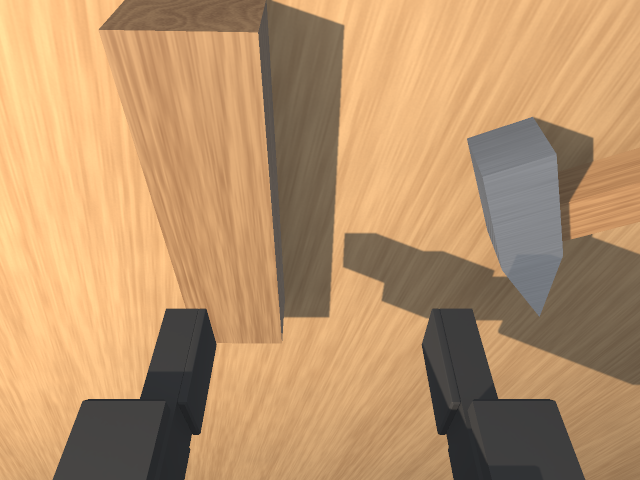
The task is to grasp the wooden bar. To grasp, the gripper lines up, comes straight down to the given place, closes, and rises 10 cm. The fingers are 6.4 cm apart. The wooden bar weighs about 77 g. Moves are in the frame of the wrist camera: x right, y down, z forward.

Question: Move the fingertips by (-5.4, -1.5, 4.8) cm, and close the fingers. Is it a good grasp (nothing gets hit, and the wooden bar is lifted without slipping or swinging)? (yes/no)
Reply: no

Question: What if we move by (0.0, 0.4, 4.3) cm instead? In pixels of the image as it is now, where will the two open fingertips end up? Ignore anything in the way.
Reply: (237, 316) and (400, 316)

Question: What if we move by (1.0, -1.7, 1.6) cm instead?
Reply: (254, 266) and (445, 266)

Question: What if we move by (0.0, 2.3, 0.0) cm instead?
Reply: (212, 404) and (426, 405)

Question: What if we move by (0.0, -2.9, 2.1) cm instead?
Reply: (226, 230) and (412, 230)

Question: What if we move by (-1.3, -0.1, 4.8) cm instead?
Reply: (206, 302) and (365, 302)

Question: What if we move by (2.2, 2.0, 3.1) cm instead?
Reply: (292, 364) and (467, 364)

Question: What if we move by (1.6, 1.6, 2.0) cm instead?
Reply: (272, 362) and (459, 362)
